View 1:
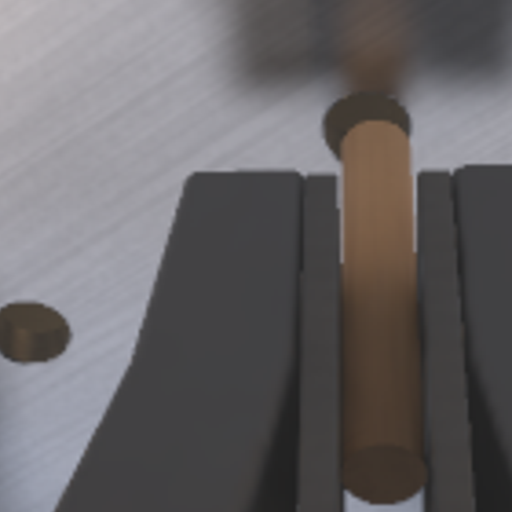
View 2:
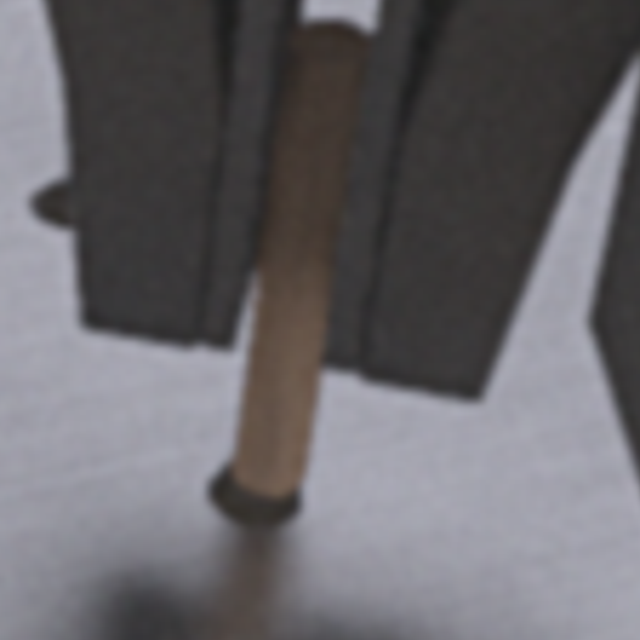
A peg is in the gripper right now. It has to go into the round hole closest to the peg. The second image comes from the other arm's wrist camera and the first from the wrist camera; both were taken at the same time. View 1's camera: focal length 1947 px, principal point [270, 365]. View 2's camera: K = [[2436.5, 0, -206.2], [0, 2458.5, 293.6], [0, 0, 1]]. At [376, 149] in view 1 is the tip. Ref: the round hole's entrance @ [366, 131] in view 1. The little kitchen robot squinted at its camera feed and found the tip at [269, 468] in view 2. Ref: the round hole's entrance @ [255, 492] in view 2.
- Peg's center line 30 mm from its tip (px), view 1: [383, 448]
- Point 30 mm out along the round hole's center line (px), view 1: [370, 421]
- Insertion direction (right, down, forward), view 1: [0.03, -0.65, 0.76]
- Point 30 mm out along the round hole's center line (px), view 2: [310, 105]
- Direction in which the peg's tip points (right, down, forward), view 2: [0.02, 0.77, 0.64]
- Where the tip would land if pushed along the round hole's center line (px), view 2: [265, 494]
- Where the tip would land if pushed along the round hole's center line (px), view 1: [375, 130]
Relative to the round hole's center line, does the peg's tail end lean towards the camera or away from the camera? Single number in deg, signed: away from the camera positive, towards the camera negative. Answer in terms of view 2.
0
